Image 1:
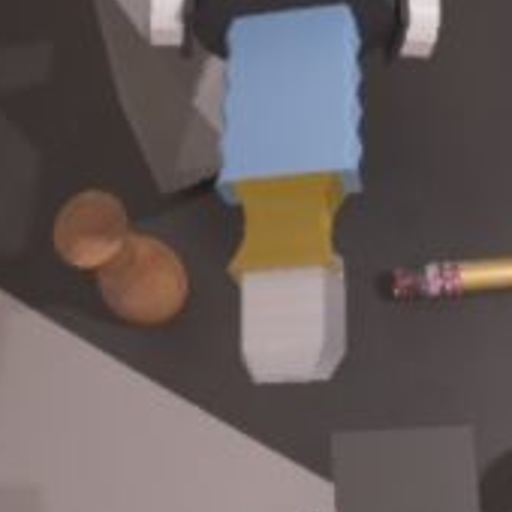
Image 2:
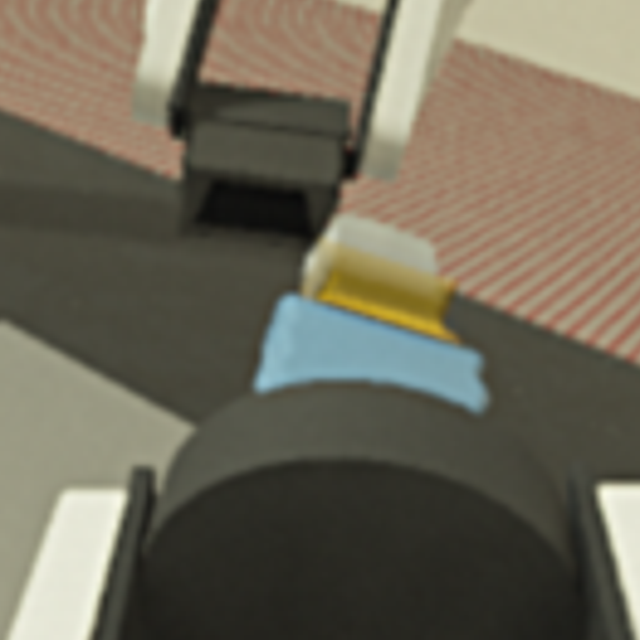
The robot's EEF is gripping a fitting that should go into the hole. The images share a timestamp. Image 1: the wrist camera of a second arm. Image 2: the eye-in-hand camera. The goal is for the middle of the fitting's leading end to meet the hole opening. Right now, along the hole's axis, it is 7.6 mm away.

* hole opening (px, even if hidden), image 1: (399, 432)
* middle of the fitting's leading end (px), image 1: (287, 377)
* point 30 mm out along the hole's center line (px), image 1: (383, 214)
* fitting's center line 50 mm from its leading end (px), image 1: (292, 48)
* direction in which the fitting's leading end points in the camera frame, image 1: [0.03, 0.97, -0.26]
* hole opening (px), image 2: (256, 208)
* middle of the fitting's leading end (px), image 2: (379, 241)
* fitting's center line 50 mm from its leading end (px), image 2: (367, 503)
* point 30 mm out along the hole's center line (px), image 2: (237, 330)
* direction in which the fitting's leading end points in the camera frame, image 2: [0.04, -0.38, 0.92]
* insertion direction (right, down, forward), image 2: [0.00, -0.38, 0.92]
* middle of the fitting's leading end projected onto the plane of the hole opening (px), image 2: (377, 214)
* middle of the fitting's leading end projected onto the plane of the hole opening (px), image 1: (290, 436)
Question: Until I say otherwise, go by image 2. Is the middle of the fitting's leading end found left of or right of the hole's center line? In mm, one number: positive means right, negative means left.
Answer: 14
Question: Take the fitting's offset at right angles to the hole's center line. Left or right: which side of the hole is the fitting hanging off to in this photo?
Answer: right
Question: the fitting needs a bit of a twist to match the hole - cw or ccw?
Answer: ccw
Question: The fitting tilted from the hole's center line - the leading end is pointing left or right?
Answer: right
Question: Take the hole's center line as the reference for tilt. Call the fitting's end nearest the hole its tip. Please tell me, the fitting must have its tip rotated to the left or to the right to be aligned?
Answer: To the left.
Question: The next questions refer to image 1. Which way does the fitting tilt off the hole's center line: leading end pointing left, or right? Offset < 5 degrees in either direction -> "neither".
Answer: neither
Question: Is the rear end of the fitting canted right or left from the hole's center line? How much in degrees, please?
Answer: right, 2 degrees
